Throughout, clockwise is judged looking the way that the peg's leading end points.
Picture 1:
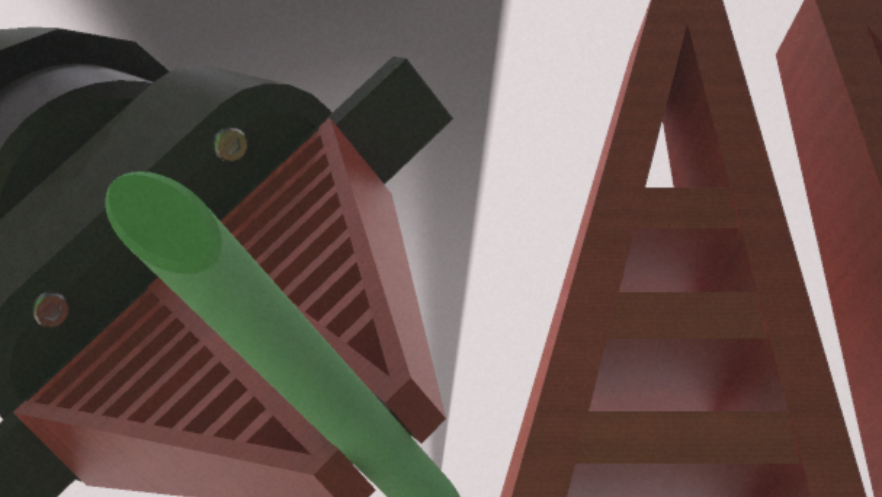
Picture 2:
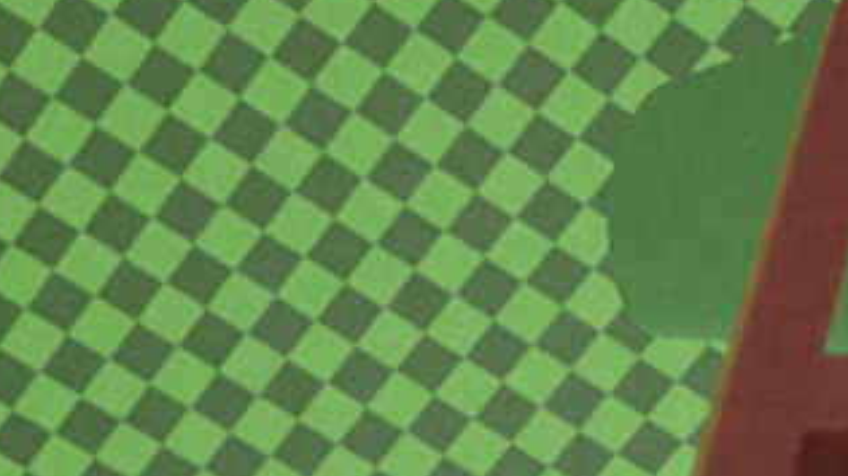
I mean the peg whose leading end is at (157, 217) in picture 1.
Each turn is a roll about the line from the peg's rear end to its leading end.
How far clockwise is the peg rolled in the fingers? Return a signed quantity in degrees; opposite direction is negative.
+4.7

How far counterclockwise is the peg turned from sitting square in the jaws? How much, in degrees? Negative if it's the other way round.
-4.7
